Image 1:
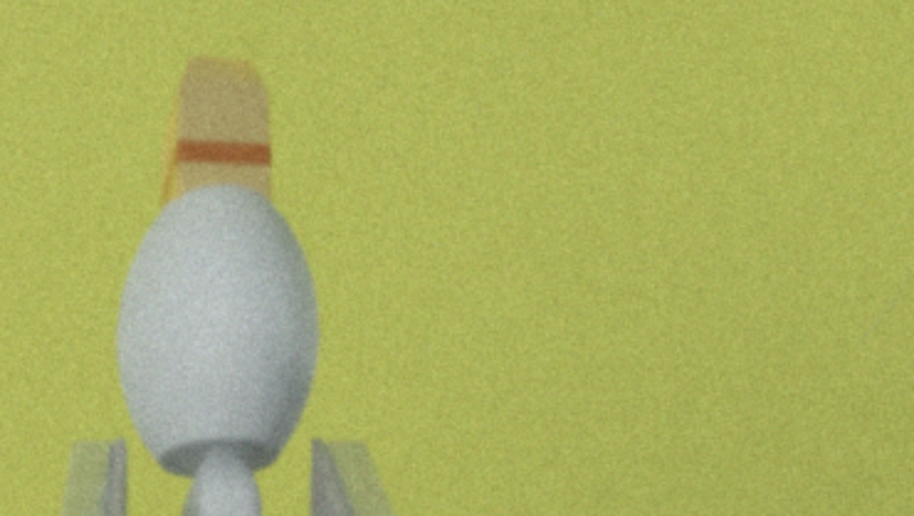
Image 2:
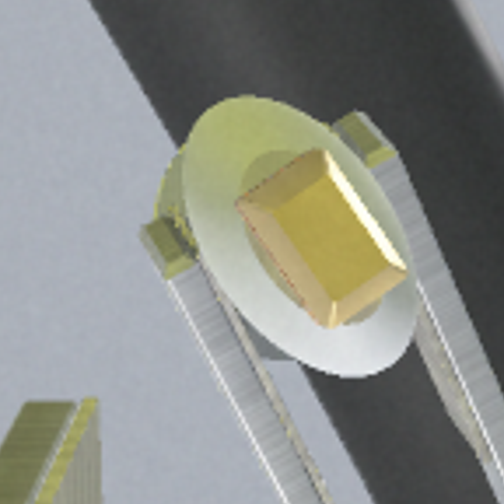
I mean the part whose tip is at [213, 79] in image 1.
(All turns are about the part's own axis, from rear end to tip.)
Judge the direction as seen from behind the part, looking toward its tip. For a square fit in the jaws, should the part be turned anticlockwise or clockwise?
Anticlockwise
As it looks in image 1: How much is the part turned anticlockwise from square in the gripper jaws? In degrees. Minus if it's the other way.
-6
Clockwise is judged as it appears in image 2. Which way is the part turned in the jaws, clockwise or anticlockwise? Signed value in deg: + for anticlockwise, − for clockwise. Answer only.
6
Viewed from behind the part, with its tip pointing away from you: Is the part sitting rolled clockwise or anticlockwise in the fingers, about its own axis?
Clockwise
